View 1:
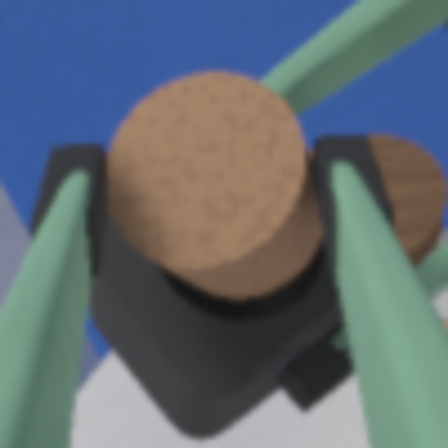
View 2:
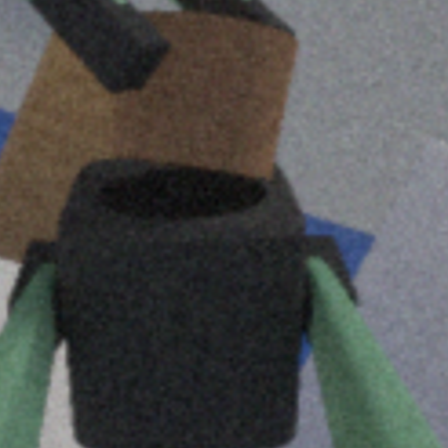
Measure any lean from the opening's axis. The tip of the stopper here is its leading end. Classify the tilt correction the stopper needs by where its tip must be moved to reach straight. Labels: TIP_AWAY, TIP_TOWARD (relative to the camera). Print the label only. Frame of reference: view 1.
TIP_TOWARD
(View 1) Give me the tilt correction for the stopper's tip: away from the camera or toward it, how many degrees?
Toward the camera, 7°
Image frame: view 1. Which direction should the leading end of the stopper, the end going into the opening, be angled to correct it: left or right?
left
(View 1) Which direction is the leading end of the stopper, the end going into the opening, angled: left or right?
right
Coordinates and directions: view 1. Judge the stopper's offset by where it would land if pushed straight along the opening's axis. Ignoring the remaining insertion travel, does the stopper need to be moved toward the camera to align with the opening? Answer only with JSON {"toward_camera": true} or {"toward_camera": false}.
{"toward_camera": true}
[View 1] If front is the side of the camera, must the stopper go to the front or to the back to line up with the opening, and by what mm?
To the front, 2.1 mm.
